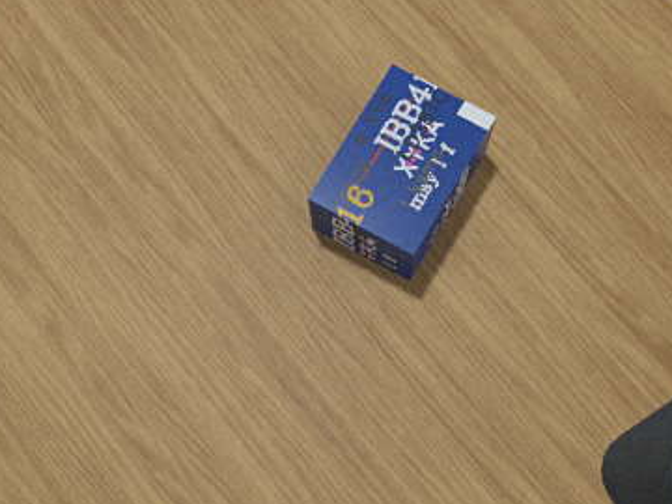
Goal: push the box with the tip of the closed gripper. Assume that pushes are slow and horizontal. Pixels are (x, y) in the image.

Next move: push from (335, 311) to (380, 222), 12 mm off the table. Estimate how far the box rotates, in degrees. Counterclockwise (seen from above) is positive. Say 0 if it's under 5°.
0
